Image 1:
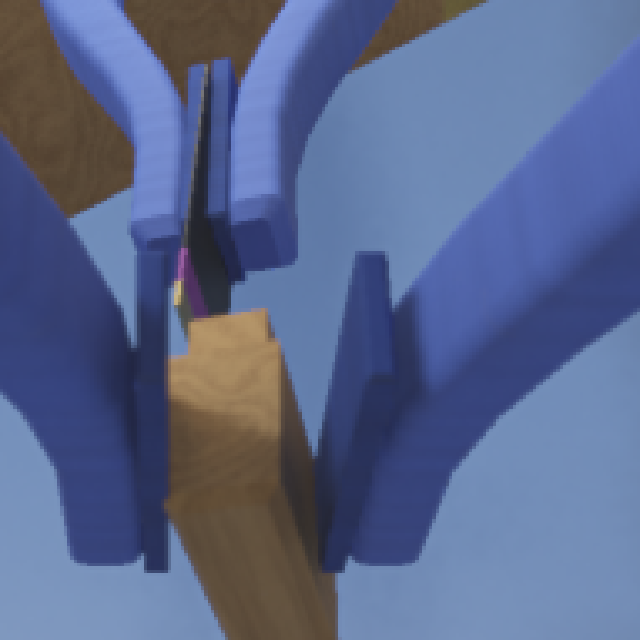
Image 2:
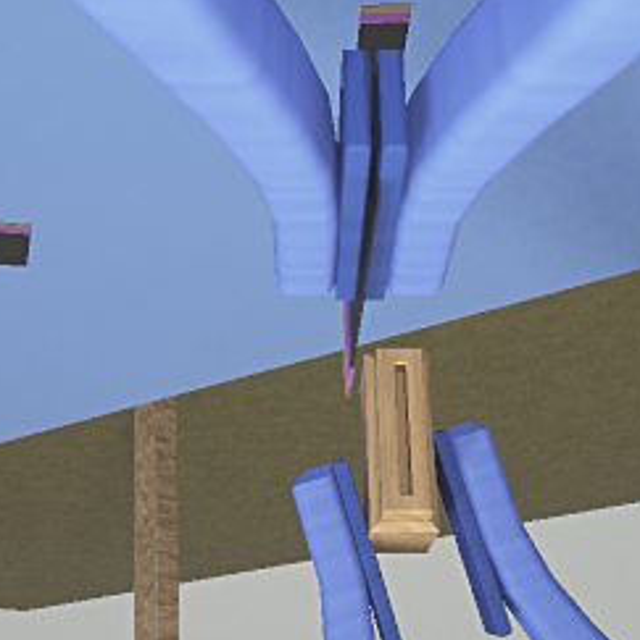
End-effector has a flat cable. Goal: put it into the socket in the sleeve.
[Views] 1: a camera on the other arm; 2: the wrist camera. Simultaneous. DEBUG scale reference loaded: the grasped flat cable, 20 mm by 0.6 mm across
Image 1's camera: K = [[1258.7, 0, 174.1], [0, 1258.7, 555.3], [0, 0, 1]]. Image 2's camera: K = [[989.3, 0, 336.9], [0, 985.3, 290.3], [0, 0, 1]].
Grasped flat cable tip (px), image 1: [198, 367]
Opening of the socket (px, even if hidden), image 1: [258, 404]
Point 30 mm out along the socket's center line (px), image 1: [260, 214]
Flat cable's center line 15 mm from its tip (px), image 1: [207, 284]
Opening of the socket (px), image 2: [403, 426]
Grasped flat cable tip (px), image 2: [345, 334]
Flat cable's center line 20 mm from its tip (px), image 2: [355, 264]
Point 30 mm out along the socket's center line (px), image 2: [424, 352]
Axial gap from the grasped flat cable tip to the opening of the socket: 15.6 mm
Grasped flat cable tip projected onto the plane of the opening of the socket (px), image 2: [342, 373]
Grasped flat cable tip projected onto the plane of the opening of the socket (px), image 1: [193, 469]
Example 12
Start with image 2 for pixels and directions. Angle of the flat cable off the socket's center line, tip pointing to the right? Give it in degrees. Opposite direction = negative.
-1
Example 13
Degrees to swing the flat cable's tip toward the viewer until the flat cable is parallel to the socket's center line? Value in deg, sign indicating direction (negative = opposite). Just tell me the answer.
-3
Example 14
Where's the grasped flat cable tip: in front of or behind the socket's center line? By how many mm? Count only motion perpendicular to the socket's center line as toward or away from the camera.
6.9 mm behind
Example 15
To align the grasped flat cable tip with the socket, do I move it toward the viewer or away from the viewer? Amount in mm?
6.9 mm toward
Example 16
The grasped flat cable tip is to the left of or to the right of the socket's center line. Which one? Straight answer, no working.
Left
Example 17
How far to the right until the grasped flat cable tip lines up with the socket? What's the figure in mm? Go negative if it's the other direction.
11.0
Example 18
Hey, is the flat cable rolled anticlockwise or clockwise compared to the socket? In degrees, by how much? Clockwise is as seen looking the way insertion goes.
0°
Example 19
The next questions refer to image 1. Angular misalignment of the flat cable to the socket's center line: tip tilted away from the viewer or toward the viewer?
Toward
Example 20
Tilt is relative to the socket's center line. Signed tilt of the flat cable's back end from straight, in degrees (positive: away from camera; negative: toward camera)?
+2°
